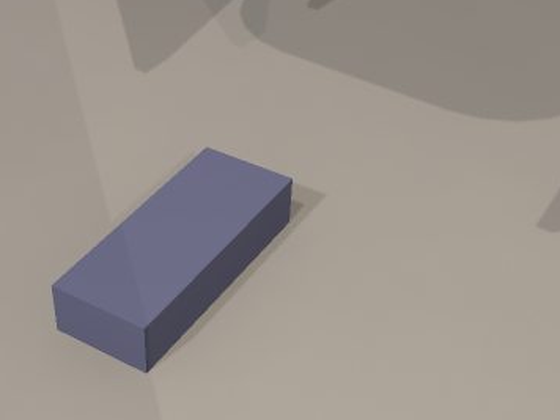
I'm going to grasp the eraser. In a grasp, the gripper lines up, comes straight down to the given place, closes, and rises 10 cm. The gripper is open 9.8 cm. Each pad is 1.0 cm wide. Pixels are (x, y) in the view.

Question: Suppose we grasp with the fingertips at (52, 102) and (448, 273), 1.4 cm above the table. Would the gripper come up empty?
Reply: Yes
